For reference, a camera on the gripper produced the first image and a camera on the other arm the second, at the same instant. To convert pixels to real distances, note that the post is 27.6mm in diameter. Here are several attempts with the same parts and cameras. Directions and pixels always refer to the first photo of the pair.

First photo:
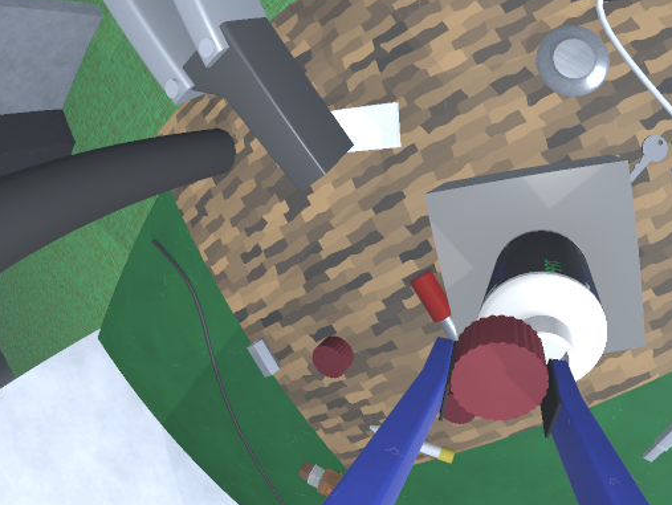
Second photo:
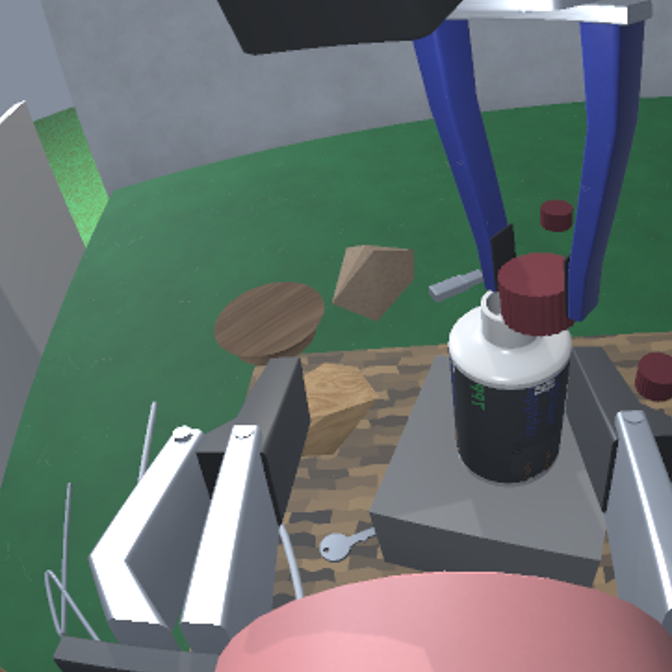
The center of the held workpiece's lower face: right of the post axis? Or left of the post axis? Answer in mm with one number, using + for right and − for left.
-17
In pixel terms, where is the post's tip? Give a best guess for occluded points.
(541, 362)

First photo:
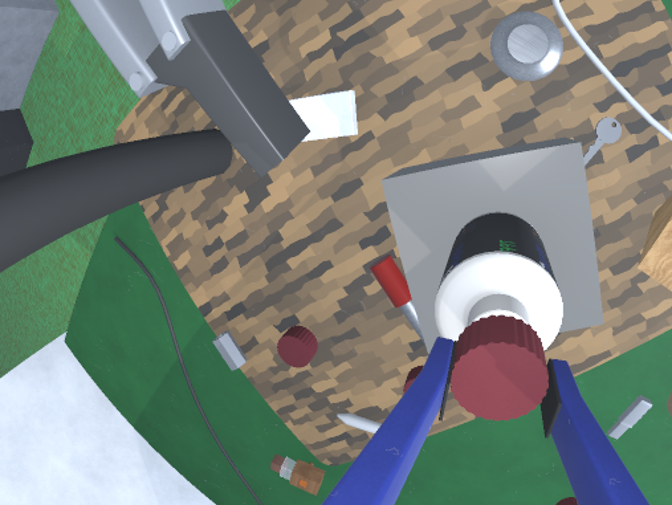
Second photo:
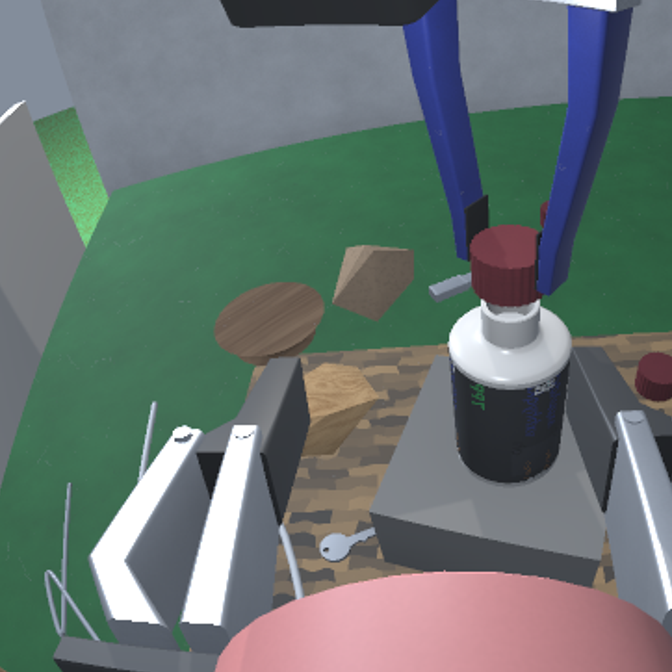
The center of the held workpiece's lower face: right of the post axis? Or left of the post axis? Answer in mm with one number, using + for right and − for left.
0
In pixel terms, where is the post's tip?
(498, 339)

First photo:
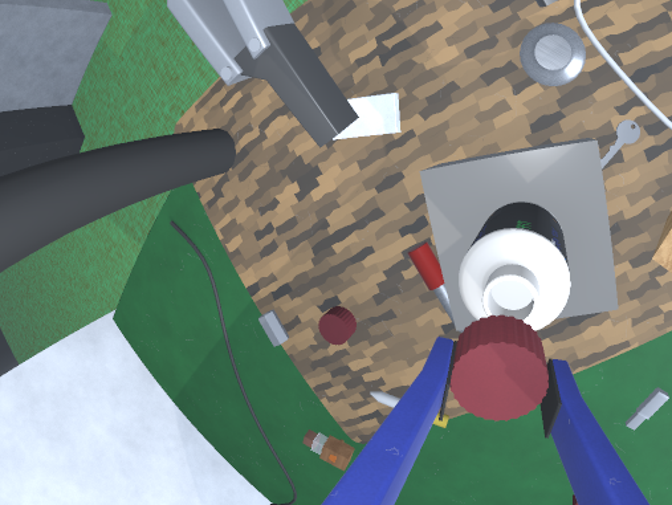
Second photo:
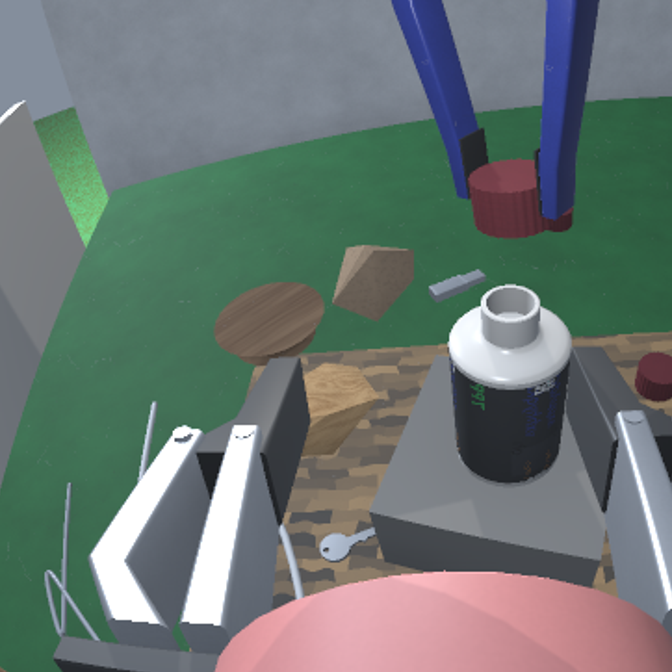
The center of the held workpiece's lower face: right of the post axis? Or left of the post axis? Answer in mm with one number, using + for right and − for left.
0
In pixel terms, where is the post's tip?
(510, 302)

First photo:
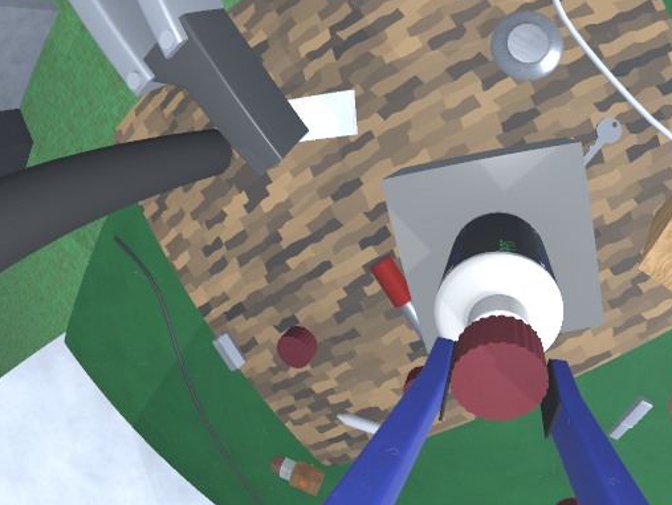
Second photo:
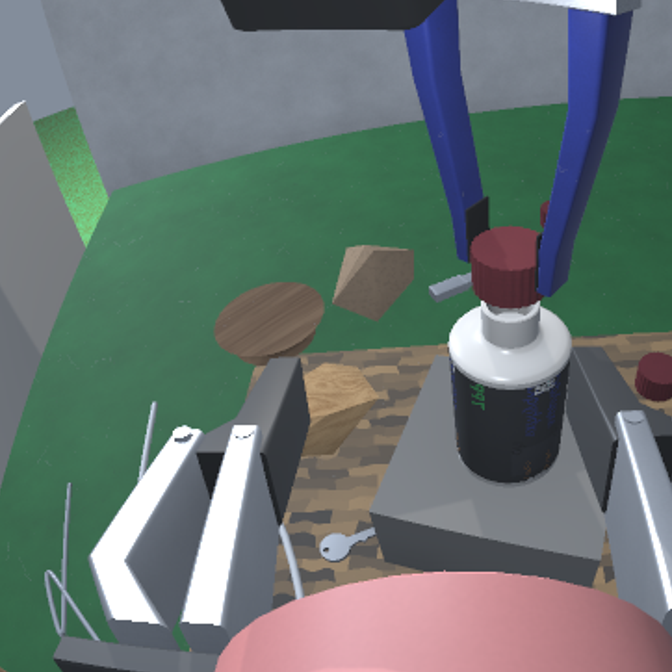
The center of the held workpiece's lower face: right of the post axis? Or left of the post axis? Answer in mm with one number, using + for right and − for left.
0
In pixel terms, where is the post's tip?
(499, 340)

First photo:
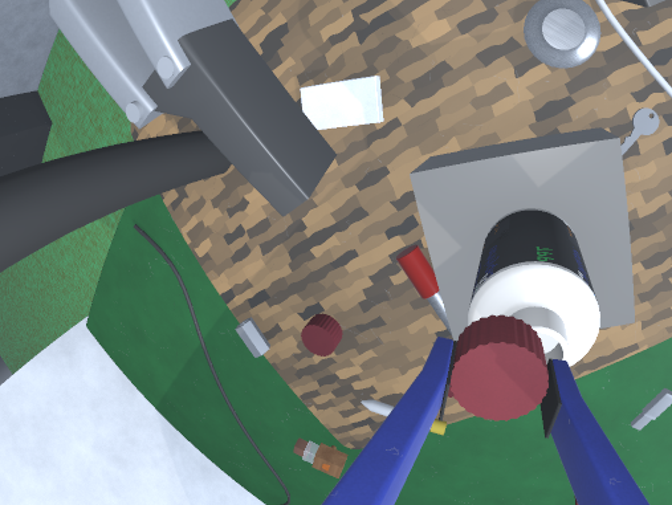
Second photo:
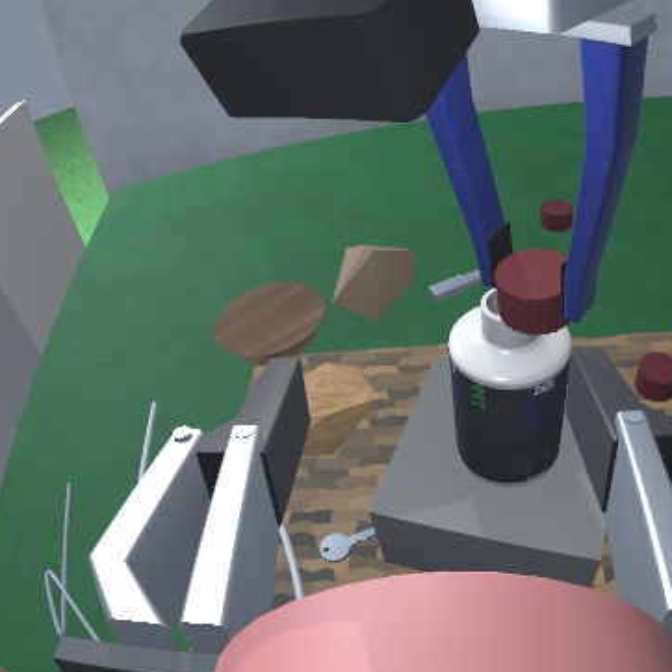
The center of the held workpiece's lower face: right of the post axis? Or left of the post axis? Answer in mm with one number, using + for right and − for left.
-14
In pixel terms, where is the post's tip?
(535, 355)
